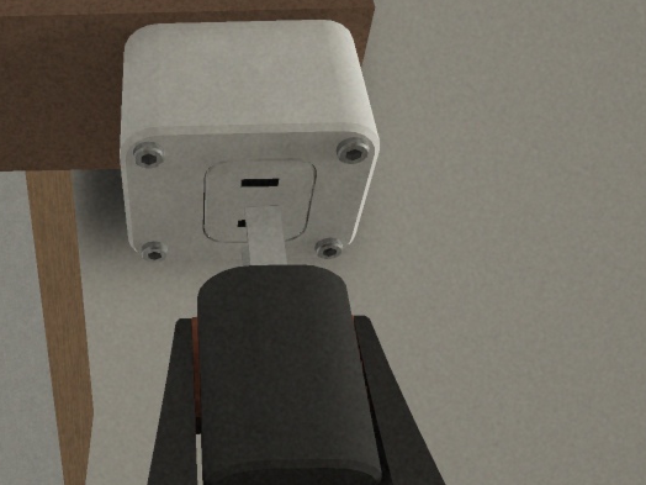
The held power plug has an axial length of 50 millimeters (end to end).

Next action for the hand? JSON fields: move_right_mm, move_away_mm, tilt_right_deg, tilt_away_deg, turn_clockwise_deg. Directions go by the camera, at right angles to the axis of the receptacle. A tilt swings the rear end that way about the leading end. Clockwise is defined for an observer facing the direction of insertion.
{"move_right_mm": 0.1, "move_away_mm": 0.3, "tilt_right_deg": 0, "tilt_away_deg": 0, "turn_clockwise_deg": 0}
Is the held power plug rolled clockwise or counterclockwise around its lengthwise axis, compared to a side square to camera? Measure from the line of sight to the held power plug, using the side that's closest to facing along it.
clockwise
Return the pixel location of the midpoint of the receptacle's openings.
(257, 203)
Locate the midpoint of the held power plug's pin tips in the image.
(259, 227)
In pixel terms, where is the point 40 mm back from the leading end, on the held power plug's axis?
(281, 432)
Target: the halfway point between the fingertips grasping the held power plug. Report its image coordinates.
(270, 324)
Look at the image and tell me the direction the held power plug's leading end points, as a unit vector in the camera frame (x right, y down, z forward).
[-0.01, -0.77, 0.64]
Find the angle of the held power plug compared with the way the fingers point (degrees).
0°
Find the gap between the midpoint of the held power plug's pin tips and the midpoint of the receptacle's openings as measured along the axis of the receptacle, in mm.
6.1 mm
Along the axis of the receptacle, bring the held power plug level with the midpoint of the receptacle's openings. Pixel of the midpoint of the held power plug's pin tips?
(256, 202)
